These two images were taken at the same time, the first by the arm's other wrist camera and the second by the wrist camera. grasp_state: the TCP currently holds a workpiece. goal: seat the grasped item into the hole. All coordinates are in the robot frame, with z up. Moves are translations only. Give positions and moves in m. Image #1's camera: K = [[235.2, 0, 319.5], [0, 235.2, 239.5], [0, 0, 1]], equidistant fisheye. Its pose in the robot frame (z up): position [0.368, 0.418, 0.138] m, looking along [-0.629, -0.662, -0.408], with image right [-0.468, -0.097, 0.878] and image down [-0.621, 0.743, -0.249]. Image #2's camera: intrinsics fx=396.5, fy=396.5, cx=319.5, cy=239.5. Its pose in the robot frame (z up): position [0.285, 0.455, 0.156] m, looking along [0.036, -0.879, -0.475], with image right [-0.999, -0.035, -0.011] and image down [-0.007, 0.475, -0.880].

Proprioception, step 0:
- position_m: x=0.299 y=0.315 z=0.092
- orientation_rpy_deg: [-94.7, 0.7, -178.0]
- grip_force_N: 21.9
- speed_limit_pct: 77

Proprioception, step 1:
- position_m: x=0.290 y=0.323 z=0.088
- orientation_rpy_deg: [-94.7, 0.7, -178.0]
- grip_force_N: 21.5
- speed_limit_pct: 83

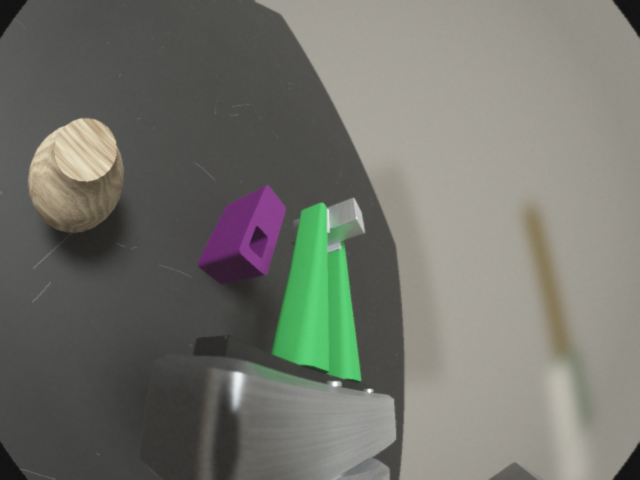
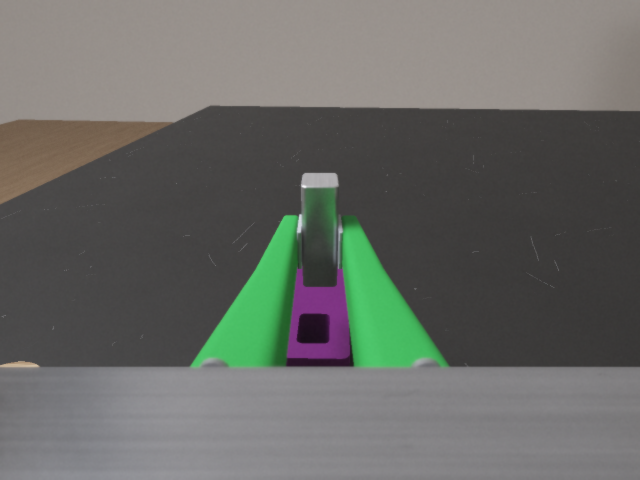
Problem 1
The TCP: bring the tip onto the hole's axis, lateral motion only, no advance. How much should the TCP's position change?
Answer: x=0.003 y=-0.003 z=0.000
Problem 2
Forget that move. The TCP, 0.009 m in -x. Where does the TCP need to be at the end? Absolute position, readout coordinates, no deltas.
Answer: x=0.281 y=0.323 z=0.088
